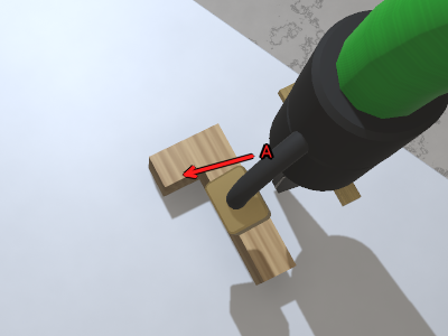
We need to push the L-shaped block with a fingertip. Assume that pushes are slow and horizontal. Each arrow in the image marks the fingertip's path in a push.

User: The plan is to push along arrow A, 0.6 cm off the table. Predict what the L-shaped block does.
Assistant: It slides, and turns counterclockwise by about 30° (seen from above).

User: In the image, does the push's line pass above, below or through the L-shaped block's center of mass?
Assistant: Above it
